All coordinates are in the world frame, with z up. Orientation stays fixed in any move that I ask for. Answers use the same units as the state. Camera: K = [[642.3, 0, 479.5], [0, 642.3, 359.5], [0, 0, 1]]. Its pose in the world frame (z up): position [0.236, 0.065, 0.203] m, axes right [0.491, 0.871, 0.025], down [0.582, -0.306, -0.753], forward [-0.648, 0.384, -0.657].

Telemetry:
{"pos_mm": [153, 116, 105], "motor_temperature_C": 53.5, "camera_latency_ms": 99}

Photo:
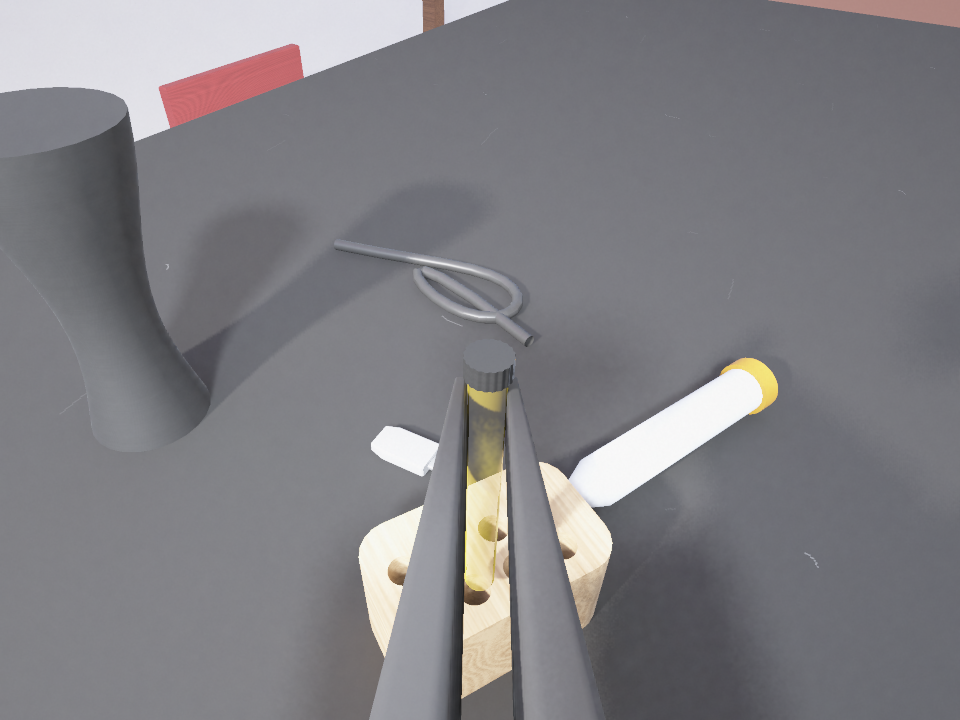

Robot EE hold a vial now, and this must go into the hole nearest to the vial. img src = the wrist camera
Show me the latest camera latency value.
99 ms
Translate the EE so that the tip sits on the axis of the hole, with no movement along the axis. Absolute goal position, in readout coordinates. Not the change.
[152, 115, 105]
